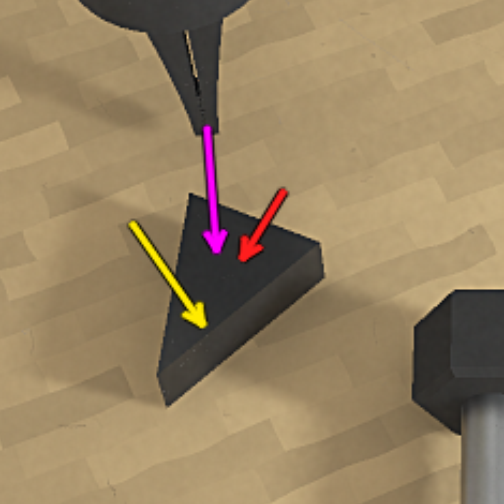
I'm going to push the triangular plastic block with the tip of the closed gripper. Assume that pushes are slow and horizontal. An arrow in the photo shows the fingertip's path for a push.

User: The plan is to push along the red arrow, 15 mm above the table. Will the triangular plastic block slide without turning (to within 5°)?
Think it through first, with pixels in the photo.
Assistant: The push goes from [283, 192] to [243, 257].
In the photo, it goes mostly down.
The center of mass is at [226, 285].
The push's line passes through the center of mass.
Pushing down, through the center of mass, slides it with almost no turn.
Answer: Yes
